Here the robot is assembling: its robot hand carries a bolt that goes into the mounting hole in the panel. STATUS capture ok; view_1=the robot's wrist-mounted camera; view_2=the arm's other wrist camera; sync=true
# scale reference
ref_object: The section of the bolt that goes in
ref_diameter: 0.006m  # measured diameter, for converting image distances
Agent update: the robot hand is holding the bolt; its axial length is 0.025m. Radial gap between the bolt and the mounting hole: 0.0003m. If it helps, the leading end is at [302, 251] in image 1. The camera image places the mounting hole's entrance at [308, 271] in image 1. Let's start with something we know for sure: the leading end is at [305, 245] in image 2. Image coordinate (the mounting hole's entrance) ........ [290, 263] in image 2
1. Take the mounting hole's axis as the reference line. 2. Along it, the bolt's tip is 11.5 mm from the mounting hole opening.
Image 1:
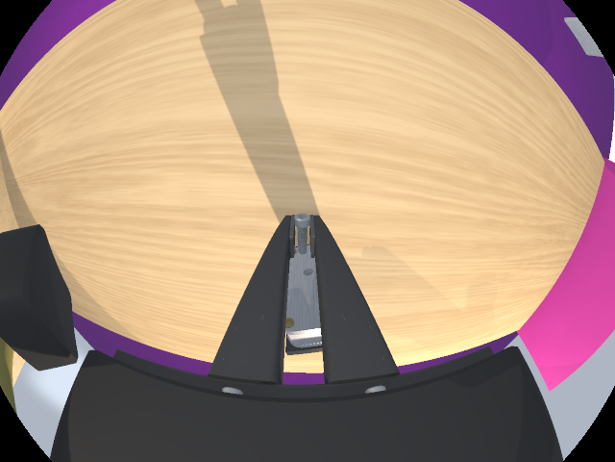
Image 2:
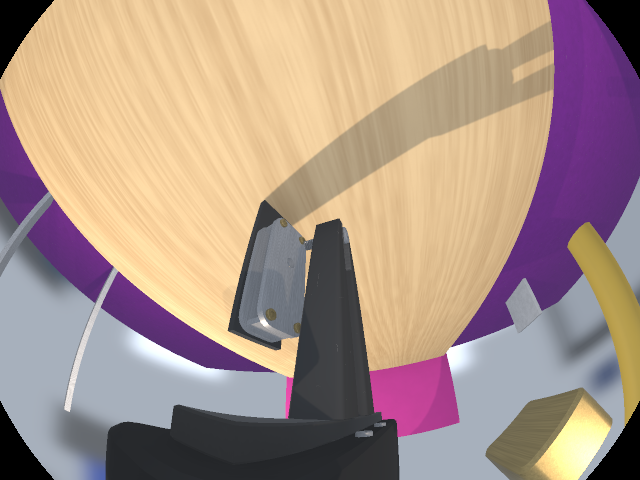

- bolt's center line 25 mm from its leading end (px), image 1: [302, 216]
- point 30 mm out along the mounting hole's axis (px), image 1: [296, 232]
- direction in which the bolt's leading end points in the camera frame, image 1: [-0.01, 0.86, 0.52]
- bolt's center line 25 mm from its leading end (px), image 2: [346, 234]
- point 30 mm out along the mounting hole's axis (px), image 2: [333, 242]
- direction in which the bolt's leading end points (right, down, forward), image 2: [-0.93, 0.26, 0.26]
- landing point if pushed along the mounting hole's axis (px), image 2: [290, 253]
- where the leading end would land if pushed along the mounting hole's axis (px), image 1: [306, 265]
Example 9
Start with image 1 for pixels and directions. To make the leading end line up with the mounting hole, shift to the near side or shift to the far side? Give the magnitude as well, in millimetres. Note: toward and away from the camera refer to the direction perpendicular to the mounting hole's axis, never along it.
near side, 6.9 mm
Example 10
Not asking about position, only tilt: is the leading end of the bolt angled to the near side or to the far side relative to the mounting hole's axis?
far side
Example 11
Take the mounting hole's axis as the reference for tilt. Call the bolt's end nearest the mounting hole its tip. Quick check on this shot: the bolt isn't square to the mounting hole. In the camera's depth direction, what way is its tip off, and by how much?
Away from the camera, 3°
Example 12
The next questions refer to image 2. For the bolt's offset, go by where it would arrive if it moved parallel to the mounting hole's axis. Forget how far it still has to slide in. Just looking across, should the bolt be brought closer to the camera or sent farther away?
closer
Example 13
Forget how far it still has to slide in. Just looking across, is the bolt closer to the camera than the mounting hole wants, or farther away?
farther away
